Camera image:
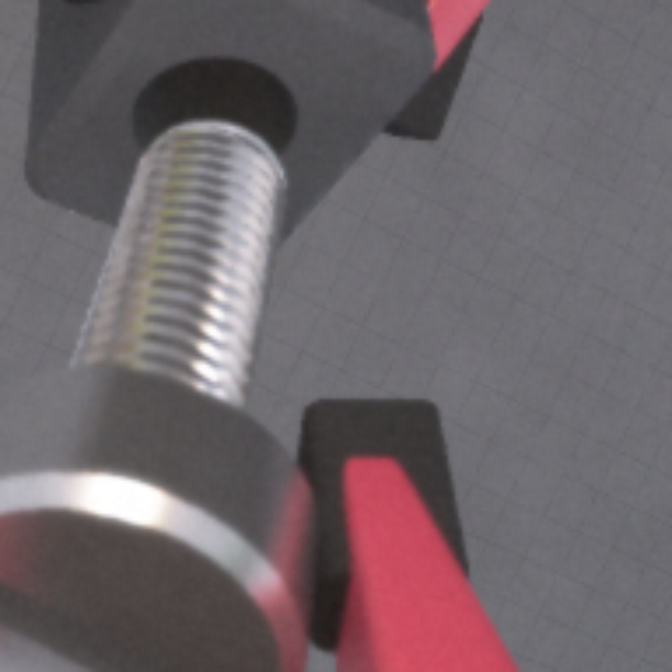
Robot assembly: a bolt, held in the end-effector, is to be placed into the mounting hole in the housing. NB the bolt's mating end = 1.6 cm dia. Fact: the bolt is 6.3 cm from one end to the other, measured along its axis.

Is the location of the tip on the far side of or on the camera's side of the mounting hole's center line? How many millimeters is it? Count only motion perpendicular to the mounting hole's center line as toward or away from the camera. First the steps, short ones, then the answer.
Tip at [213, 181], mounting hole at [214, 120]
Gap along the axis ≈ 6.3 mm
Pushed straight in, it lands at [211, 140]
Its miss has a component of 19.8 px away from the camera
Scale that way ≈ 6.84 px/mm
Offset = 19.8 / 6.84 = 2.9 mm
=> far side, 2.9 mm
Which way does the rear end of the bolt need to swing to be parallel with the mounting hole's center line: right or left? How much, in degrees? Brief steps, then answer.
Tip at [213, 181]
50 mm back along its center line: [125, 518]
If it were straight, that would be at [228, 612]
The difference has a component of 96.9 px left
At about 12.49 px/mm, that's 96.9 / 12.49 = 7.8 mm
Its rear end leans asin(7.8 / 50) = 9° that way, so its tip points right
=> right, 9°
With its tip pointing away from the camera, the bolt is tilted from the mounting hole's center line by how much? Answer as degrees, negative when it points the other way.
13
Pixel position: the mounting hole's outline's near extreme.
[212, 57]
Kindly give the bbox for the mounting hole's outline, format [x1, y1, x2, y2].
[131, 57, 297, 178]
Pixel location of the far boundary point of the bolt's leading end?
[212, 239]
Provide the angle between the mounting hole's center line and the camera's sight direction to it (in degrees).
43°
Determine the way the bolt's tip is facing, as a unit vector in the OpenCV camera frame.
[0.19, -0.53, 0.83]
